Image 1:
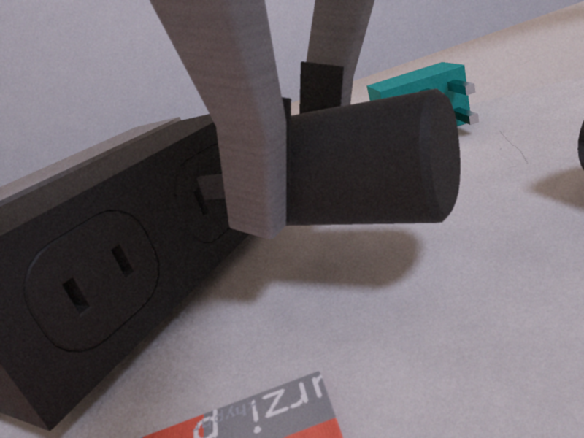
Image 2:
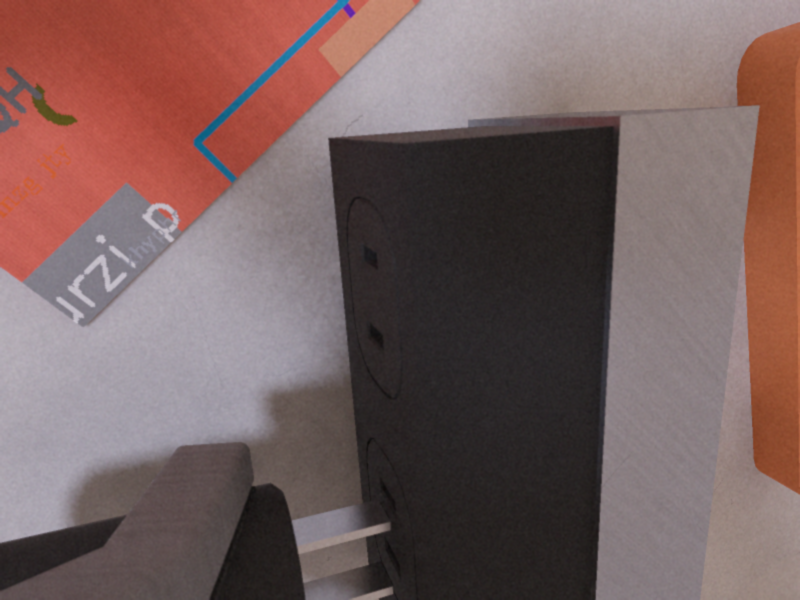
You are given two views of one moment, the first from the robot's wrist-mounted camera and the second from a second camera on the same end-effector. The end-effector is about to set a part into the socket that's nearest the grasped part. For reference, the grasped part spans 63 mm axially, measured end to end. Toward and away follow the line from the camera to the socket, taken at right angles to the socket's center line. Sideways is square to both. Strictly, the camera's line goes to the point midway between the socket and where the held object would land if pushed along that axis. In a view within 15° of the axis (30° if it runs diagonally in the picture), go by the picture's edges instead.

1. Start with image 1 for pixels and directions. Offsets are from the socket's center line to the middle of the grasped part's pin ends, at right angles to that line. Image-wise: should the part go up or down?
Down
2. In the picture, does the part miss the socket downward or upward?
It misses upward in the picture.
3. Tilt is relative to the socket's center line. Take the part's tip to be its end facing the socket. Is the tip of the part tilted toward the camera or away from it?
away
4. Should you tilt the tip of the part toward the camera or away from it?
toward
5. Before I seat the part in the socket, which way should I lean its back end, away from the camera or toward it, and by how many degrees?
Away from the camera, by 2 degrees.
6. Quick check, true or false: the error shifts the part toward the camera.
True
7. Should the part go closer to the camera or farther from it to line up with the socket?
Farther
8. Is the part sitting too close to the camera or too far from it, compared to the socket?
Too close
